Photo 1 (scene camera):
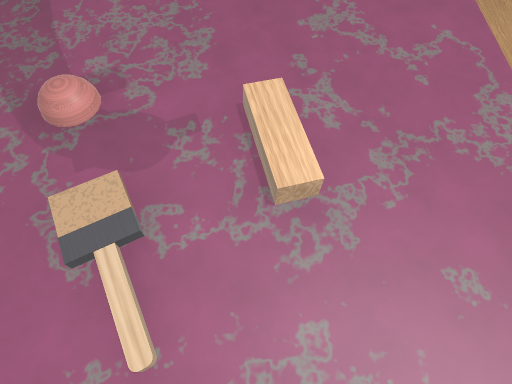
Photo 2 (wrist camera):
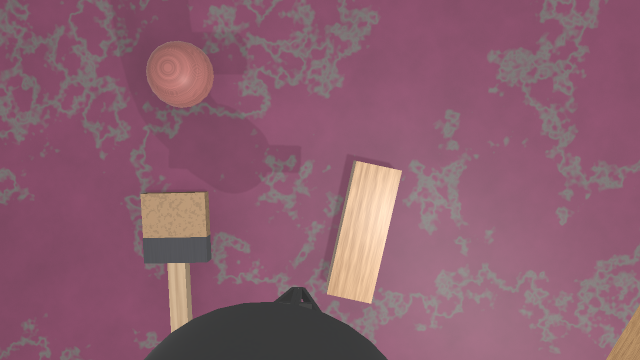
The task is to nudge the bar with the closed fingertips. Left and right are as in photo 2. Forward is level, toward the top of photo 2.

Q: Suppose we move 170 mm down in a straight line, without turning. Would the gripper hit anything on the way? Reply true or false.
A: false
